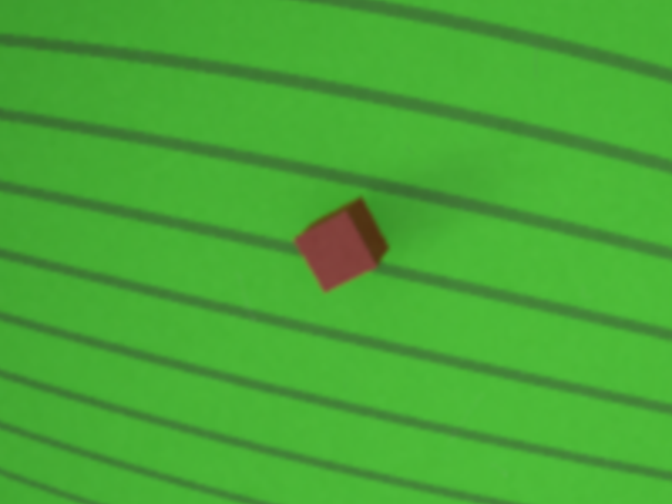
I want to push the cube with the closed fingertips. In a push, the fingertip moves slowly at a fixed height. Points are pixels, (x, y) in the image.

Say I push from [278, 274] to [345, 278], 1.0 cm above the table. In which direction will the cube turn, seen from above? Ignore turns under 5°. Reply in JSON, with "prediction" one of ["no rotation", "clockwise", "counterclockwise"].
{"prediction": "counterclockwise"}
